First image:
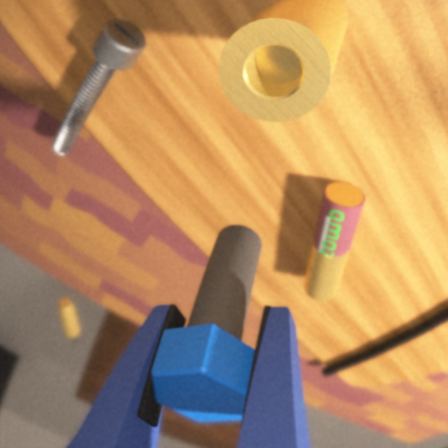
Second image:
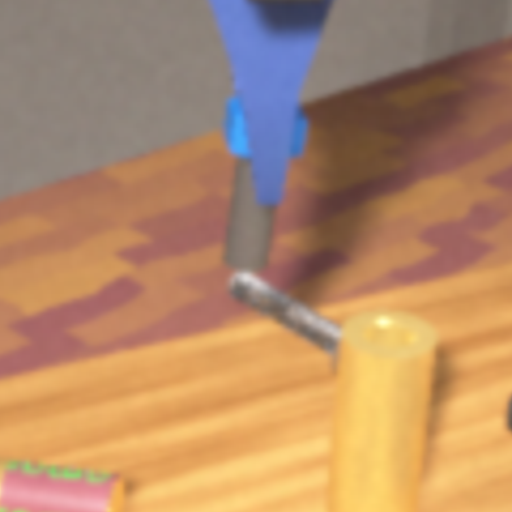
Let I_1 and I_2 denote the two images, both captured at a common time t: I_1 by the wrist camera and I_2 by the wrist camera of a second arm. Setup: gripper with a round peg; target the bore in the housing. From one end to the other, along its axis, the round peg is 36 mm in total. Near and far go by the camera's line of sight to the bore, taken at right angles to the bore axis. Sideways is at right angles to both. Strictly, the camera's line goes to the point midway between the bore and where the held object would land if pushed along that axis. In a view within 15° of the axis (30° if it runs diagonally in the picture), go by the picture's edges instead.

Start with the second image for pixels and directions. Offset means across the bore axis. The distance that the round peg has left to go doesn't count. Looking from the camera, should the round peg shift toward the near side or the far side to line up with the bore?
Near side

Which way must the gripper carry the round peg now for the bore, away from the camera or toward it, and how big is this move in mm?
Toward the camera, 5.6 mm.

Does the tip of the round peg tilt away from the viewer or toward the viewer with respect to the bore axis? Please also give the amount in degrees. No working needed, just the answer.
away, 2°

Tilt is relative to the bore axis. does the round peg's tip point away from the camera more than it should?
yes

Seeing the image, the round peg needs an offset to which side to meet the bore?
The right

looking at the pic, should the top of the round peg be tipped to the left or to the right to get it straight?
left

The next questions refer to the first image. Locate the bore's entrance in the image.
(273, 72)

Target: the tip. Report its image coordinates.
(239, 243)

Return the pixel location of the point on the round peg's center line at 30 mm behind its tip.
(206, 366)

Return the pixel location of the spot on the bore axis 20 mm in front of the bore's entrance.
(243, 121)

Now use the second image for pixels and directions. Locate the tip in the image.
(245, 261)

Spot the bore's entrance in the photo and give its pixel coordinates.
(389, 333)

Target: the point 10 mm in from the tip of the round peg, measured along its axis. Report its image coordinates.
(251, 220)

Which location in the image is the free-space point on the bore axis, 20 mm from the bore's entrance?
(397, 251)

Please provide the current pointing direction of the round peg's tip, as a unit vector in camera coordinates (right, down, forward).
[-0.19, 0.88, 0.44]

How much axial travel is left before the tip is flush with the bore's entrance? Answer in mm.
12.1 mm

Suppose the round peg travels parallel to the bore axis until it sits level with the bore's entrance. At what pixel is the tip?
(242, 310)

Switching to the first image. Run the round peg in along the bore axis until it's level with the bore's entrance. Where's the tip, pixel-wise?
(251, 206)
